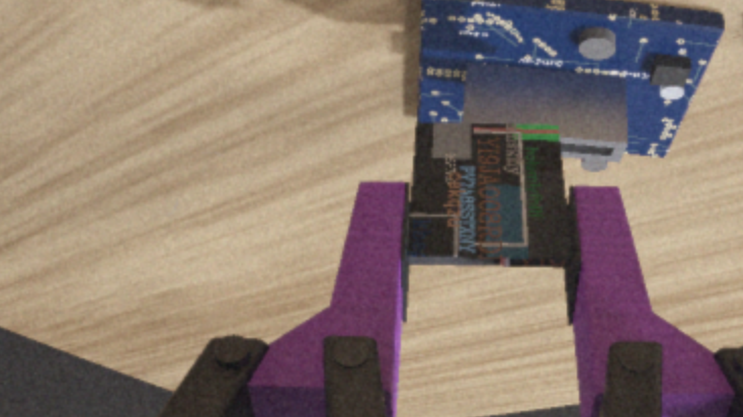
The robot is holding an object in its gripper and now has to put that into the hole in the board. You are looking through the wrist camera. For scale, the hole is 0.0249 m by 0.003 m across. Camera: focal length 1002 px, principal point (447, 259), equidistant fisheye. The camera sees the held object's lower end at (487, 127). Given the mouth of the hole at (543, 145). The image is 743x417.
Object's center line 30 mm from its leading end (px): (489, 252)
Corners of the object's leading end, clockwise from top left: (415, 121), (558, 124), (557, 134), (416, 131)
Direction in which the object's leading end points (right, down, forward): [0.02, -0.71, 0.71]
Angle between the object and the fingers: 0°
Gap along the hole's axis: 1.0 mm
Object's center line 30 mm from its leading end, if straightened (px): (476, 292)
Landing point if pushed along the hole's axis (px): (487, 122)
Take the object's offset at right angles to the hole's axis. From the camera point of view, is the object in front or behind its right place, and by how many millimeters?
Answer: In front, 6.9 mm
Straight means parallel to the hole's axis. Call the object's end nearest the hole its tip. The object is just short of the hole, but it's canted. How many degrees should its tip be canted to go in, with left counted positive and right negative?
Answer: -3°
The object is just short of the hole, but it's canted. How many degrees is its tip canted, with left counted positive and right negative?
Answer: +3°
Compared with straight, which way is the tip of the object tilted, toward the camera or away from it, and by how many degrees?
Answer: Away from the camera, 21°
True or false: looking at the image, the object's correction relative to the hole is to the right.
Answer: True
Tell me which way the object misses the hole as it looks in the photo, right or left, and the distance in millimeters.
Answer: Left, 9.8 millimeters
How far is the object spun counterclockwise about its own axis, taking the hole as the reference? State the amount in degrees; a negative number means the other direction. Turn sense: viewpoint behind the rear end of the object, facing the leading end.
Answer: +3
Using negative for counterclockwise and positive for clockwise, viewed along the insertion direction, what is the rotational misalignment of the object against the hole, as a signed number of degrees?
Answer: -3°
